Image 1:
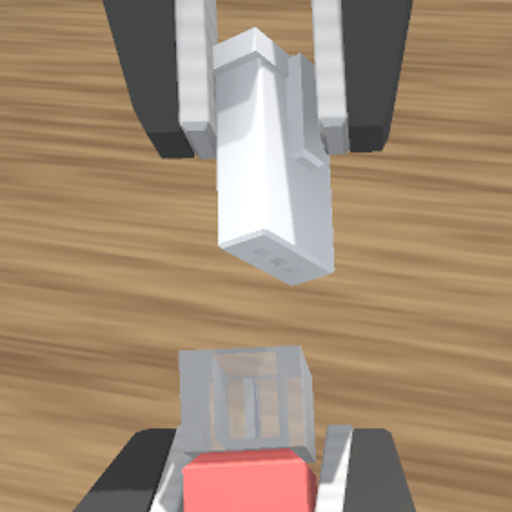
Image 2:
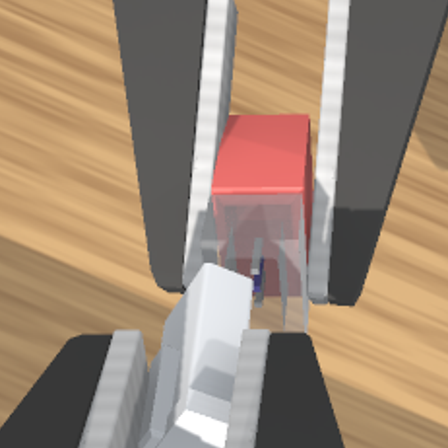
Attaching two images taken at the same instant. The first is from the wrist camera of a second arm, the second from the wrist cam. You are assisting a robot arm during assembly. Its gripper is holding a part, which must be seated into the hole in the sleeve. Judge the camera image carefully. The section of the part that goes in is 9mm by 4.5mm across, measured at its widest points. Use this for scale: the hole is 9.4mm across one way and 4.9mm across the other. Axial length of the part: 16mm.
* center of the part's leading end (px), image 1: (278, 261)
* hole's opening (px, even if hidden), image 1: (250, 365)
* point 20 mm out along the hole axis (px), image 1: (240, 124)
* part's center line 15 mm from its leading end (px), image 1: (273, 86)
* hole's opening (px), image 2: (255, 298)
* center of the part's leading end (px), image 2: (208, 300)
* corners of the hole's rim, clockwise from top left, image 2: (224, 258), (277, 257), (284, 336), (233, 337)
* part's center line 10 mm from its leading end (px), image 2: (196, 392)
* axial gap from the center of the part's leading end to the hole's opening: 7 mm
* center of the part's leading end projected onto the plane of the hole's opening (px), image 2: (217, 253)
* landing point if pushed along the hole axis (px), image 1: (282, 349)
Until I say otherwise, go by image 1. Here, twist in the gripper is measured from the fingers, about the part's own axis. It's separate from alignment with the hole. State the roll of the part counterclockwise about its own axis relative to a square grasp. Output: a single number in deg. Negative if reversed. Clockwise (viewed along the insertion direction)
-32
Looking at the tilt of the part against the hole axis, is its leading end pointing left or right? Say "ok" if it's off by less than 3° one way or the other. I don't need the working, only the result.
ok
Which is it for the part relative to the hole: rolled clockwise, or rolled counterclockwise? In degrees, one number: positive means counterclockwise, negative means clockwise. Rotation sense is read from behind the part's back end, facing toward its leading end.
-32
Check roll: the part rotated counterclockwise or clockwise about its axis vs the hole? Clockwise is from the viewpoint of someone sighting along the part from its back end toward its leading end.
clockwise
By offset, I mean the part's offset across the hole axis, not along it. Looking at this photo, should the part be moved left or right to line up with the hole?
It should be moved left.
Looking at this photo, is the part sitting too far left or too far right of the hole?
It's sitting too far right.
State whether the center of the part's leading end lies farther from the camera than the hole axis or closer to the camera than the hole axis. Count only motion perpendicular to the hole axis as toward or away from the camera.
closer
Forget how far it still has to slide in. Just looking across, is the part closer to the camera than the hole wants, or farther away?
closer
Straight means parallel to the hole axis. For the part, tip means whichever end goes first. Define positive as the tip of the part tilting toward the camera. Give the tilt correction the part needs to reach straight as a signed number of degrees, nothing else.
-8
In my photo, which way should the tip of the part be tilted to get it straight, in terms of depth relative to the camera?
Away from the camera
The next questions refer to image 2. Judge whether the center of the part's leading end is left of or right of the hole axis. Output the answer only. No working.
left
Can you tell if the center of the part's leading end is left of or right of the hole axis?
left
